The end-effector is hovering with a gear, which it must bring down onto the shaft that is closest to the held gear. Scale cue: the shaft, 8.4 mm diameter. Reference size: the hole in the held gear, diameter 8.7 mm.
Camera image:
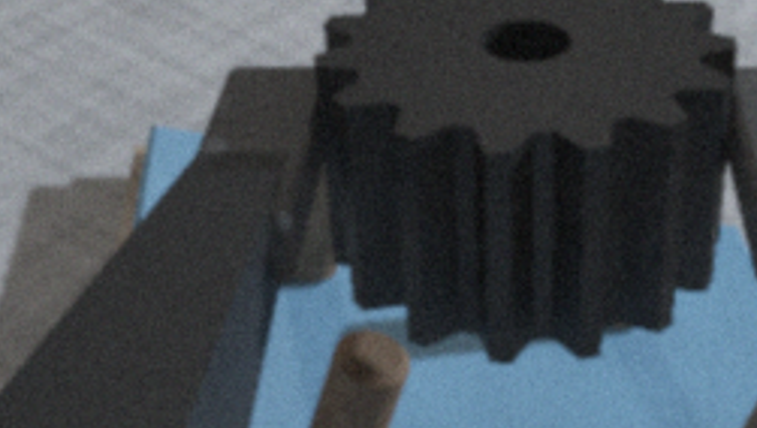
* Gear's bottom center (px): x=526, y=236
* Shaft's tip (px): x=375, y=351
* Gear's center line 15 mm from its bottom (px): x=526, y=110
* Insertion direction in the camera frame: [-0.31, 0.79, 0.53]
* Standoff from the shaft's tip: 16.7 mm
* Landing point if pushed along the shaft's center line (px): x=479, y=351
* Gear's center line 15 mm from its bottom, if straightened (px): x=573, y=119

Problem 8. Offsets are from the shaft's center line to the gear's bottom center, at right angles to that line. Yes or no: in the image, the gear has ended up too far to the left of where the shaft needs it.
No

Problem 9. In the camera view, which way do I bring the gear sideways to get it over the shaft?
To the left

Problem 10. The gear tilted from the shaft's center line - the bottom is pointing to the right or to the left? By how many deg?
17.8° right

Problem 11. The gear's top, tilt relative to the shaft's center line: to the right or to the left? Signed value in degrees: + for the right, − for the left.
-17.8

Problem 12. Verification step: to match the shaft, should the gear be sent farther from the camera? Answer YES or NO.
NO

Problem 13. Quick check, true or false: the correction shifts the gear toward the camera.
True
